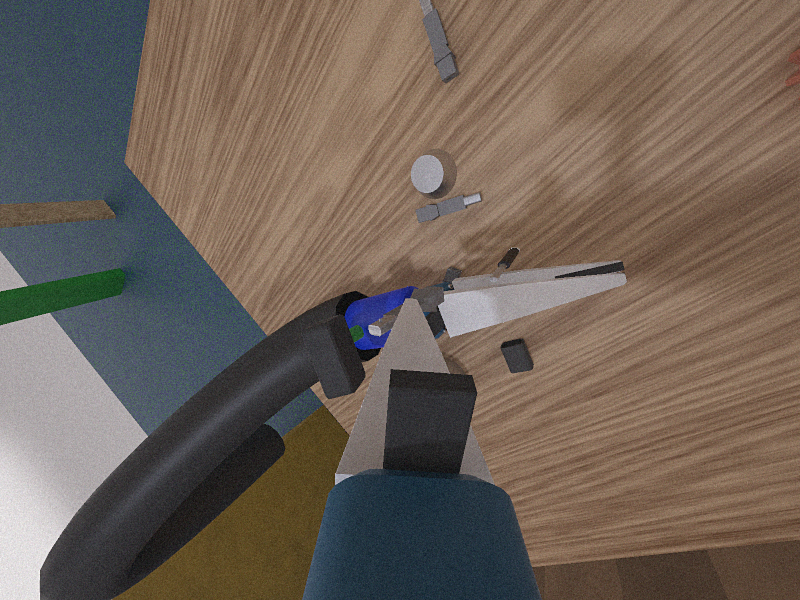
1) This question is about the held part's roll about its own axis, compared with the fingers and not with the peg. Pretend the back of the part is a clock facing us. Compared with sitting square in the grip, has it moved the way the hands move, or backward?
It has moved backward, 13°.
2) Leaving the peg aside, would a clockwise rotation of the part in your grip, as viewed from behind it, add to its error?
No
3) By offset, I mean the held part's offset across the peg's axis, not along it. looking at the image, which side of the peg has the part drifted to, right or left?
left
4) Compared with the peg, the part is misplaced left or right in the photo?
Left
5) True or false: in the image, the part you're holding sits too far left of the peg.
True
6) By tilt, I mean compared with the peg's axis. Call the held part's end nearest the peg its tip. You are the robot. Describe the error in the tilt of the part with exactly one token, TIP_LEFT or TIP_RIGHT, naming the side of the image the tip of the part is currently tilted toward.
TIP_RIGHT
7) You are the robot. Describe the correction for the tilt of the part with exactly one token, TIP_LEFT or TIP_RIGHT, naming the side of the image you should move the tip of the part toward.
TIP_LEFT
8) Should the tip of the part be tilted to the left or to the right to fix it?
The tip should be tilted to the left.
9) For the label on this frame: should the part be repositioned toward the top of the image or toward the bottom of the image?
Top
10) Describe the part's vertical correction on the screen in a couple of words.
Move it up
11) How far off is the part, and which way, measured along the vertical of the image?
12 mm toward the bottom
